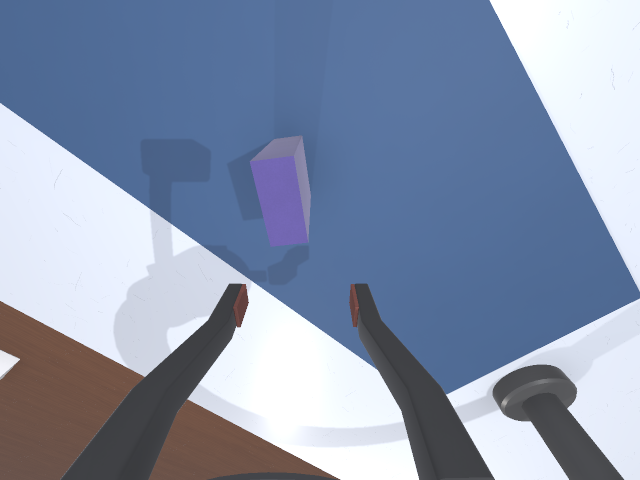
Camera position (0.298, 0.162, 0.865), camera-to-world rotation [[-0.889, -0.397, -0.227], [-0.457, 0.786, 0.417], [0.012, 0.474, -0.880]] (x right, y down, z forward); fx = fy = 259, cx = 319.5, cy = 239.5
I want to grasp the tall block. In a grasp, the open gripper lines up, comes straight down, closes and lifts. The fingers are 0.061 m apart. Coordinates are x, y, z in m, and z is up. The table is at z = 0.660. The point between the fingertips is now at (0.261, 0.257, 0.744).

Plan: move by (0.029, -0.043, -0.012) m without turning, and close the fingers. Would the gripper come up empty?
No.
